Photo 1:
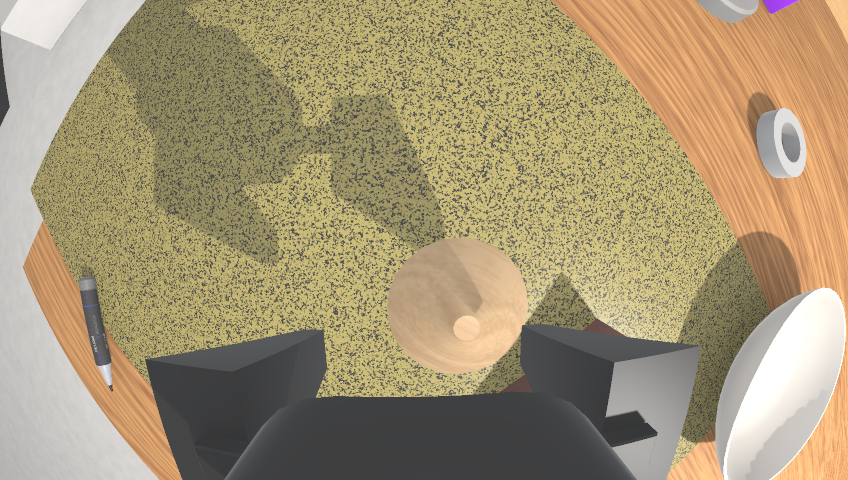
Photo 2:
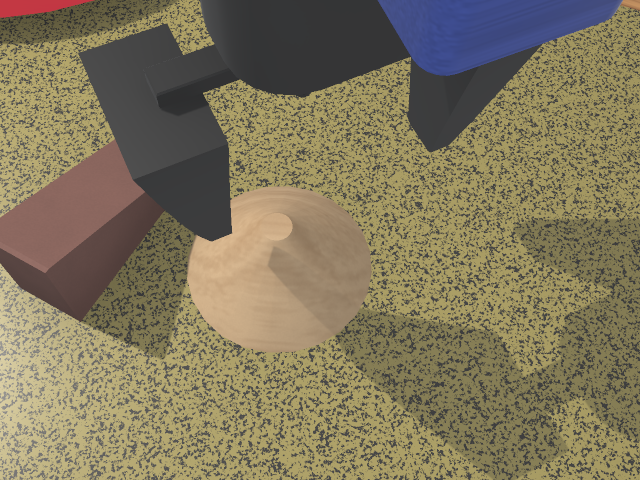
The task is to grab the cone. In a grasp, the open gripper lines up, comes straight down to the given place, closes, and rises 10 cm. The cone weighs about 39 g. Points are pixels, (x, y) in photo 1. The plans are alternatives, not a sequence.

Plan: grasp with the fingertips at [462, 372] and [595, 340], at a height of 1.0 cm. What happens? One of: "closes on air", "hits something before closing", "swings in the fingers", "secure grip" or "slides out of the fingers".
hits something before closing

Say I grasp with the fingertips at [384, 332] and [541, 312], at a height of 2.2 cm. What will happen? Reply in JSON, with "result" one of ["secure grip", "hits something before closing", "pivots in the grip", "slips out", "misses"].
{"result": "slips out"}

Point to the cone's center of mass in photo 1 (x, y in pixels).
[460, 314]
